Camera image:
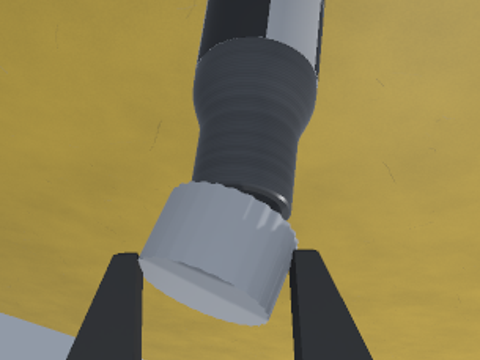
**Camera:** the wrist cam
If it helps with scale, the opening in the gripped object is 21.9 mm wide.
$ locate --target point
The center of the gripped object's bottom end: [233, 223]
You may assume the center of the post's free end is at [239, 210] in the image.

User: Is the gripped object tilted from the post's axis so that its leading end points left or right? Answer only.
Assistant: right
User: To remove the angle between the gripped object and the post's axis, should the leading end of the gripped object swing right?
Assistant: no
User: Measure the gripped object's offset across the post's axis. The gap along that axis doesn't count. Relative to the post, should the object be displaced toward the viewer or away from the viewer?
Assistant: Away from the viewer
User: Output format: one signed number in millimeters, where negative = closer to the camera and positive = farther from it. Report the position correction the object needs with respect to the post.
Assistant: 1.3
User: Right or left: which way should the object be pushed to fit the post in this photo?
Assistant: It should be pushed to the right.
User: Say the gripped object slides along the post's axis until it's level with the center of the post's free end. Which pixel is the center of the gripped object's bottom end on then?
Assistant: [235, 207]
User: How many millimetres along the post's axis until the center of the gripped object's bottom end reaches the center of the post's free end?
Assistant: 3.7 mm
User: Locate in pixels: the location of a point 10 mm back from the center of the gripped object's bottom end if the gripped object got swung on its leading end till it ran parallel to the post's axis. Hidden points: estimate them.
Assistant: [226, 270]
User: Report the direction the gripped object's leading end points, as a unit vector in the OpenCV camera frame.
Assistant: [0.39, -0.88, 0.27]
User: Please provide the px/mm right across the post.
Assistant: 4.9
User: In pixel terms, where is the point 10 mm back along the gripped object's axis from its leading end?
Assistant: [213, 267]
